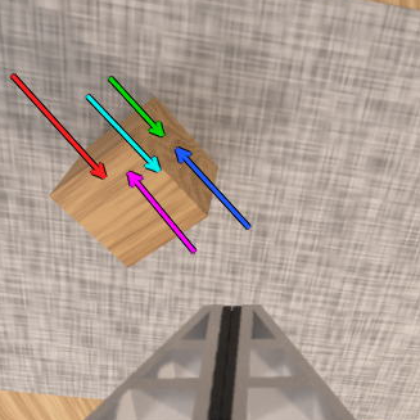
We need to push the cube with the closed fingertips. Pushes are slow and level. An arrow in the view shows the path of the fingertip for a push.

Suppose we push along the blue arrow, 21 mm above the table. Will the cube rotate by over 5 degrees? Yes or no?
Yes
